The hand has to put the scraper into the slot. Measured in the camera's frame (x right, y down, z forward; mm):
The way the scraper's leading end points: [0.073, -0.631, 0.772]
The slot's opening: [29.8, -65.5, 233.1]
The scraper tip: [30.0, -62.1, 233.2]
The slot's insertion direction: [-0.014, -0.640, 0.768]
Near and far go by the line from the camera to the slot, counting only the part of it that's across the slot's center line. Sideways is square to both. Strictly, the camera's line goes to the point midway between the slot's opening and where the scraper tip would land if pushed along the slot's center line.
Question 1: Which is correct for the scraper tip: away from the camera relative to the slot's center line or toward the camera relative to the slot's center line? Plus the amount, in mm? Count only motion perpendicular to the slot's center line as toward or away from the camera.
Away, 2.5 mm
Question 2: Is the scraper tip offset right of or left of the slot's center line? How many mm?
Left, 0.7 mm
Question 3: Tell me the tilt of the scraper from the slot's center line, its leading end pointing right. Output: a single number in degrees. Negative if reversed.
5
